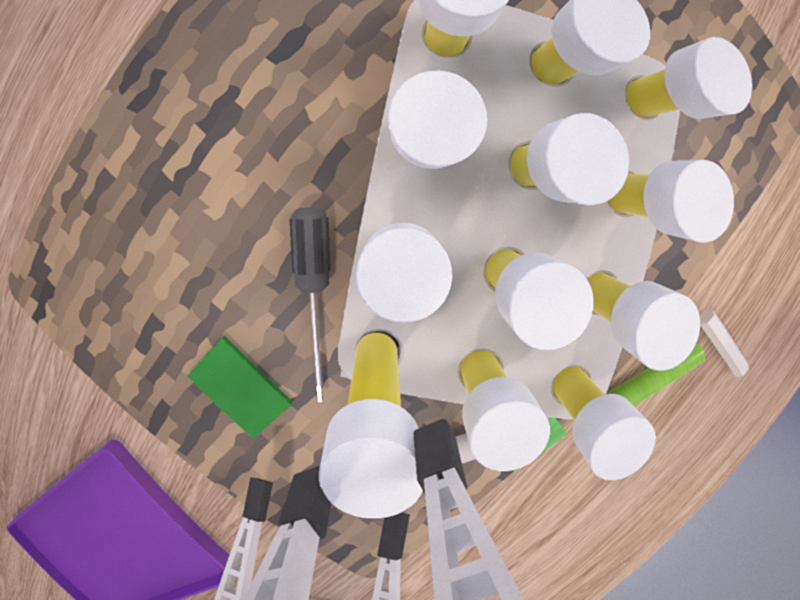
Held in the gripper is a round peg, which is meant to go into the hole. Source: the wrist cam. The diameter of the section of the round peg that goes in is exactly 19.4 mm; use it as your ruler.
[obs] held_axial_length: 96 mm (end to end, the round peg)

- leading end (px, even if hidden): (376, 351)
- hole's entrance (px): (379, 351)
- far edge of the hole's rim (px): (377, 371)
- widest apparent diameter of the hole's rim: 42 px
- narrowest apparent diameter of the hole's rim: 39 px
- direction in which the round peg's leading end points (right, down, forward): [-0.03, -0.29, 0.96]
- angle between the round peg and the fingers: 3°
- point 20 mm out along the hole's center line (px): (378, 368)
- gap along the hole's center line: 4 mm
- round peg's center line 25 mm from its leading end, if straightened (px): (374, 372)
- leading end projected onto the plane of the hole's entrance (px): (376, 348)
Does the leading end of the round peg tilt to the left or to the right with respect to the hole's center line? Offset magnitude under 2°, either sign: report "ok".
ok
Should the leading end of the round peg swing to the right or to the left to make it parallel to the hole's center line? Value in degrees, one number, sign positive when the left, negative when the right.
-1
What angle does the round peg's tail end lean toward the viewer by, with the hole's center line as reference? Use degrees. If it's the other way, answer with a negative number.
-2
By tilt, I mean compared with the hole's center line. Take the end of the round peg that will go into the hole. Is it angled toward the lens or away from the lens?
Toward the lens
